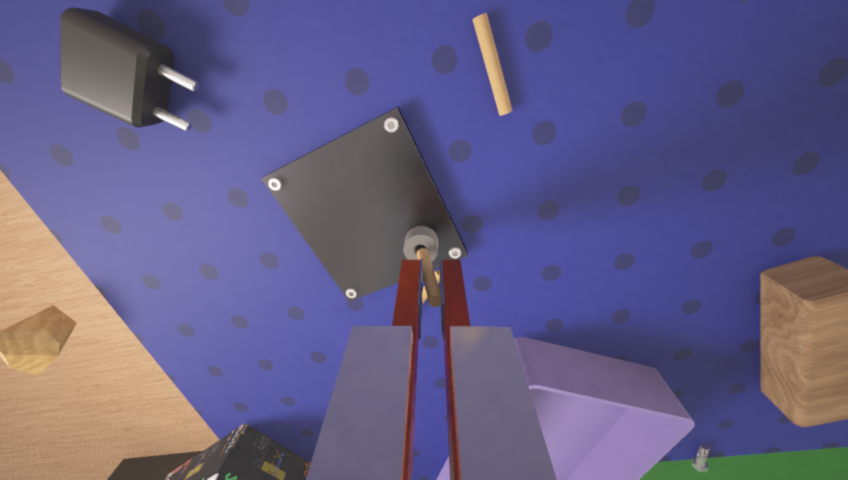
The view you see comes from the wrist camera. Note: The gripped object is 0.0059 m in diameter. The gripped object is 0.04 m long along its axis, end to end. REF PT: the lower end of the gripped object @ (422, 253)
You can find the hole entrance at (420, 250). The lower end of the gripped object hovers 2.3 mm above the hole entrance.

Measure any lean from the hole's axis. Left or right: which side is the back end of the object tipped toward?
Right

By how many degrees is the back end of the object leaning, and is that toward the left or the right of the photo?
10.1°, toward the right.

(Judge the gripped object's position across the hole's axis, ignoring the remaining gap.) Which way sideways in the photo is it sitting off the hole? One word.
right

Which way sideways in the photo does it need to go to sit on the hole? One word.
left

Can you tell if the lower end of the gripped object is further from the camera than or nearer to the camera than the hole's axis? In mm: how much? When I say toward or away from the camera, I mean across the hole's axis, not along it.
Further, 0.6 mm

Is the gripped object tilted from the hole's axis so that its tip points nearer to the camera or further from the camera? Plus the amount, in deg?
Further, 1.3°
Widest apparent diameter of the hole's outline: 12 px
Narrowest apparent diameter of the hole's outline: 10 px
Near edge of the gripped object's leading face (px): (423, 248)
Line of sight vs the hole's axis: 29.5°
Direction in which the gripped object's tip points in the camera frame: [-0.14, -0.45, 0.88]
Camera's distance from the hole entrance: 17.1 cm
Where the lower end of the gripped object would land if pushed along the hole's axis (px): (422, 251)
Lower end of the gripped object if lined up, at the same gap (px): (420, 252)
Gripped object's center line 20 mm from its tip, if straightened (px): (420, 275)
